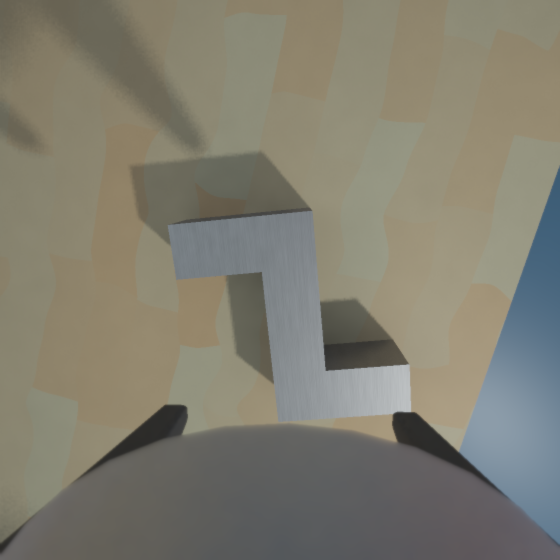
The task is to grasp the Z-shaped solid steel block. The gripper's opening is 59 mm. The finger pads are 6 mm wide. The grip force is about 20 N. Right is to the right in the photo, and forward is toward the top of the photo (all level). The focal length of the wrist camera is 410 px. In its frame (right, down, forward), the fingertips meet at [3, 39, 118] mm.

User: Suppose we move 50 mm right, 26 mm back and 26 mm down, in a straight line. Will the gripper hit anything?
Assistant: No
